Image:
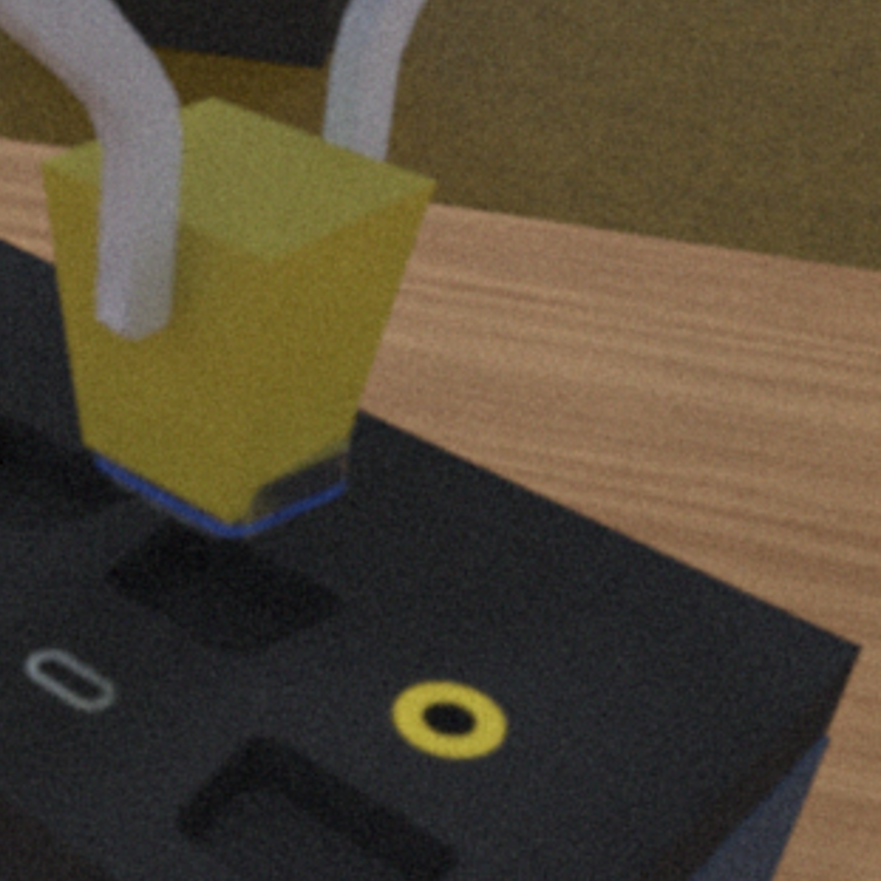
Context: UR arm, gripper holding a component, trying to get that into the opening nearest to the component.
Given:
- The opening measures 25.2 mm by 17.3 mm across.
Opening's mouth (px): (217, 586)
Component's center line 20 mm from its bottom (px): (222, 344)
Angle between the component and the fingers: 0°
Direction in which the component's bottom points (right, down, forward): [-0.04, 0.78, 0.62]
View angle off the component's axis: 56°
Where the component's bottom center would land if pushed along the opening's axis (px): (201, 577)

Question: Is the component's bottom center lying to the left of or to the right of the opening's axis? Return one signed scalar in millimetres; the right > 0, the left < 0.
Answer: -1.9

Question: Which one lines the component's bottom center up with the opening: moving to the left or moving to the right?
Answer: Right

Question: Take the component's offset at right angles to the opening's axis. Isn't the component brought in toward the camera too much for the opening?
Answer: No

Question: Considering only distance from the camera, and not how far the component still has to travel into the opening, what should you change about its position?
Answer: Move it closer to the camera

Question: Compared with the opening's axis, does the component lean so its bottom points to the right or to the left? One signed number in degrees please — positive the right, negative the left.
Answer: 0
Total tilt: 0°
